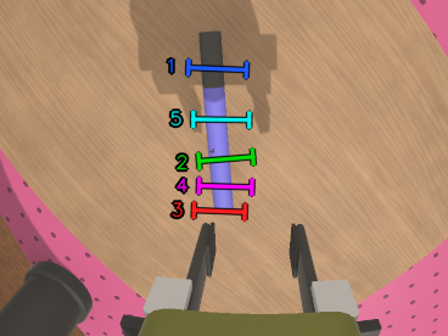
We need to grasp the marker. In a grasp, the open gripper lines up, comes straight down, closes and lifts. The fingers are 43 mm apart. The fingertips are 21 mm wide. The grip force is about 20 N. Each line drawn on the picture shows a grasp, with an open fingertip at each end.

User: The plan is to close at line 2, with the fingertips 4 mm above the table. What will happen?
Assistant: It's held firmly, and lifts cleanly.
